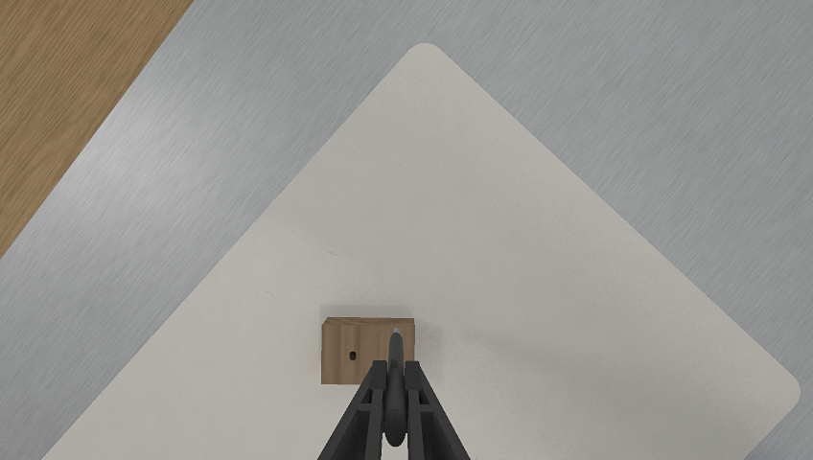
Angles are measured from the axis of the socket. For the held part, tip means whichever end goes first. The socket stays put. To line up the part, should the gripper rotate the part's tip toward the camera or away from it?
Rotate the tip 2.1° away from the camera.
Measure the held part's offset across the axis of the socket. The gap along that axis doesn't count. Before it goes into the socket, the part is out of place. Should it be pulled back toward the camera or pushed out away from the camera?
Pushed out
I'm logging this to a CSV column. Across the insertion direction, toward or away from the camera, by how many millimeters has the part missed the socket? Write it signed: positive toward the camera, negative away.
24.7
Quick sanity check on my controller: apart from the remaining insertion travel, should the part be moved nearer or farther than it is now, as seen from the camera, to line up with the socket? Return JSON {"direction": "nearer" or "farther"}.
{"direction": "farther"}
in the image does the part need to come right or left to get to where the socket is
left
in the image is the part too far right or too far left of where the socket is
too far right
